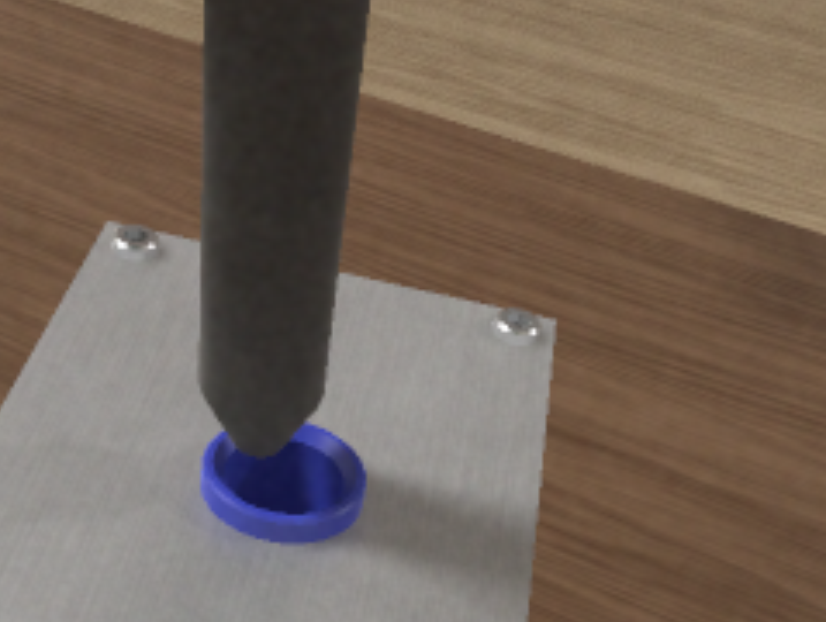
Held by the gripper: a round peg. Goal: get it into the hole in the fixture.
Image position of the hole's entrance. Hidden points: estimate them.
x=285, y=466

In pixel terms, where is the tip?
x=258, y=437

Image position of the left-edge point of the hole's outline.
x=225, y=457

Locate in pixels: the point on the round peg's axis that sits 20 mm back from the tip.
x=267, y=295

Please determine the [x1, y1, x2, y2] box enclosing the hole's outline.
[225, 429, 345, 506]

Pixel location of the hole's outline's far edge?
x=289, y=430

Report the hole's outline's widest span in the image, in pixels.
121

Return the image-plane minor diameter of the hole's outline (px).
75

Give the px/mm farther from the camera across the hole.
5.4

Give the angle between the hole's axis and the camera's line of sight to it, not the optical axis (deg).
52

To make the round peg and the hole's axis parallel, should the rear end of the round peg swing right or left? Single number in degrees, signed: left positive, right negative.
-2

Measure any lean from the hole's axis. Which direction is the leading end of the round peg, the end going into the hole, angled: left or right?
right

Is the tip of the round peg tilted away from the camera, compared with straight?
Yes

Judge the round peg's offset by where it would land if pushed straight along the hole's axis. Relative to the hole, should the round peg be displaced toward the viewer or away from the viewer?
Toward the viewer

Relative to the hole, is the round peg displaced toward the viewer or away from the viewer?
Away from the viewer

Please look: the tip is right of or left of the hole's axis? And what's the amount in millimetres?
3 mm left

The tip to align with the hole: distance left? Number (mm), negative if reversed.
-3

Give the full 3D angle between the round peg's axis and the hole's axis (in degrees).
9

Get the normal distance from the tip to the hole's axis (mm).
4
